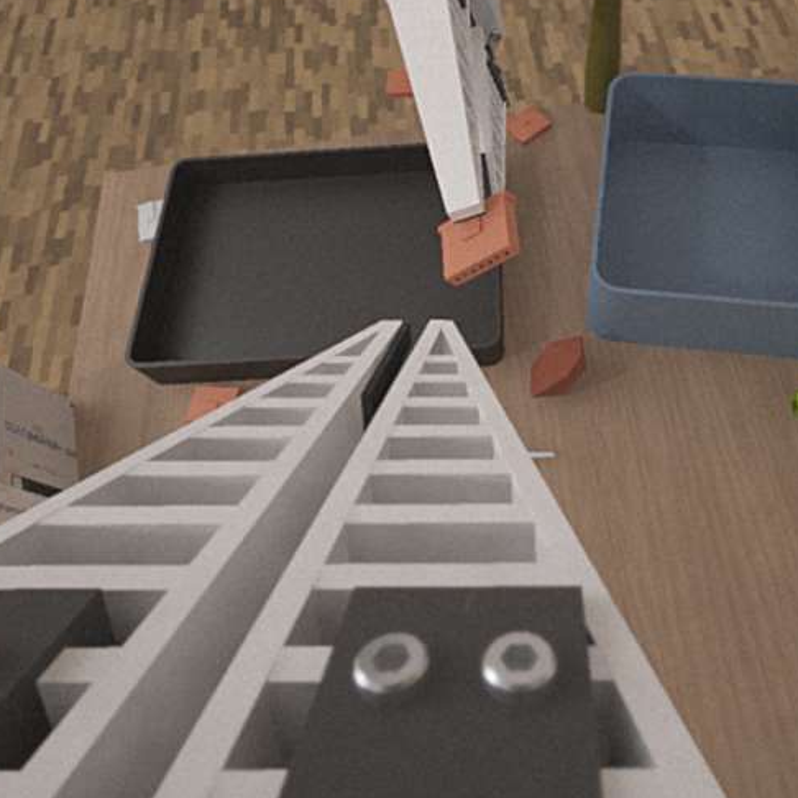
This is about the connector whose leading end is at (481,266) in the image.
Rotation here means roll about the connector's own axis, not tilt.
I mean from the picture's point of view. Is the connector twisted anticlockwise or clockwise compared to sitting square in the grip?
Anticlockwise
